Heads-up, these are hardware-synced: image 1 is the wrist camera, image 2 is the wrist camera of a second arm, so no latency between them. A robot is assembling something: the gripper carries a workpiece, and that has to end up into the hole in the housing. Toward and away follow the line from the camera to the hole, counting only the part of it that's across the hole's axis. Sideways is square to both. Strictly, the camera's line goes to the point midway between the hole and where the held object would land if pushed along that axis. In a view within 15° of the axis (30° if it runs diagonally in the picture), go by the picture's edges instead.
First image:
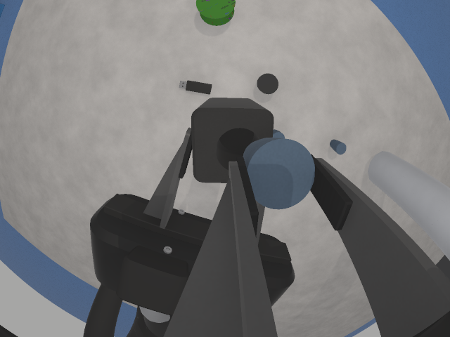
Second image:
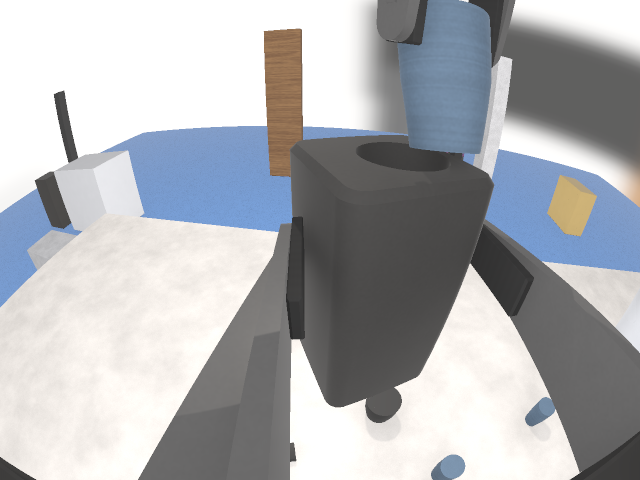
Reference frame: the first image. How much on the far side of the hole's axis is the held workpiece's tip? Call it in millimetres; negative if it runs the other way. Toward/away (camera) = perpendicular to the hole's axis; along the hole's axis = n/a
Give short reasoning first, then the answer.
The first image: tip at (261, 158), hole at (239, 151)
The second image: tip at (444, 149), hole at (403, 154)
Let g be the gap along the axis, d the offset away from the first image's camera, and s the offset to the right in the first image
s ≈ 8.5 mm
In the first image it looks 5.1 mm out along the axis: 0.32 g + 0.94 d - 0.13 s = 5.1
In the second image it looks 2.8 mm out along the axis: 0.96 g - 0.15 d + 0.23 s = 2.8
Solving: g = 1.8 mm, d = 6.0 mm
=> 6.0
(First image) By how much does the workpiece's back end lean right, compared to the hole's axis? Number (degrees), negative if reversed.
6
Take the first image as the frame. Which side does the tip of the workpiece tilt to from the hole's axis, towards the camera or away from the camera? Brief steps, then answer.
Tip at (261, 158)
30 mm back along its center line: (280, 173)
If it were straight, that would be at (275, 191)
The difference has a component of 14.1 px towards the camera
At about 2.7 px/mm, that's 14.1 / 2.7 = 5.2 mm
Its back end leans asin(5.2 / 30) = 10° that way, so its tip points away from the camera
=> away
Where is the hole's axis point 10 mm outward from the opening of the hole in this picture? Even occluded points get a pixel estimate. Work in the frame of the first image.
(240, 158)
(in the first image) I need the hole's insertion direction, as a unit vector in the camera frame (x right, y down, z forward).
[0.03, -0.39, 0.92]
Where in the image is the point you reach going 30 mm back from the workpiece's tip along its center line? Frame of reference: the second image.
(442, 25)
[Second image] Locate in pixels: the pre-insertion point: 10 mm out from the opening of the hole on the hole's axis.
(407, 110)
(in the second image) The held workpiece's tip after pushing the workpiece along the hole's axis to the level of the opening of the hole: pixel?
(443, 156)
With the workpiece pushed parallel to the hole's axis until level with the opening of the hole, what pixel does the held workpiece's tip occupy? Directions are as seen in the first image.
(260, 157)
